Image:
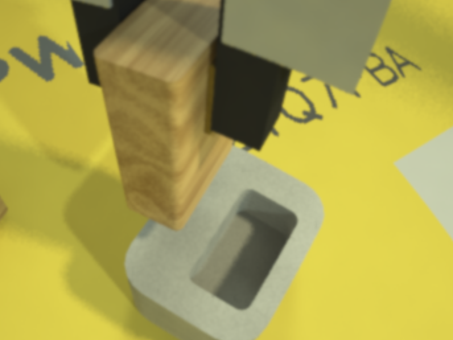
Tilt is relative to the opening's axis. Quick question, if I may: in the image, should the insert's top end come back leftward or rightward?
It should come back 2° rightward.

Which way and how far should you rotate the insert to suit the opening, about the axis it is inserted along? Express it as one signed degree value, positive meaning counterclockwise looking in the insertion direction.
-3°

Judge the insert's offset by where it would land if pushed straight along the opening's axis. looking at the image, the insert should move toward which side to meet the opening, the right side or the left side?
the right side

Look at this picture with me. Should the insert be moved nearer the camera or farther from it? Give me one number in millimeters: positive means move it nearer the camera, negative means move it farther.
+11 mm

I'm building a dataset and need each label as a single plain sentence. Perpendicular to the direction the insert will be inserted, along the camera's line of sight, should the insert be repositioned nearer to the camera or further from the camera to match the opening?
It should be repositioned nearer to the camera.
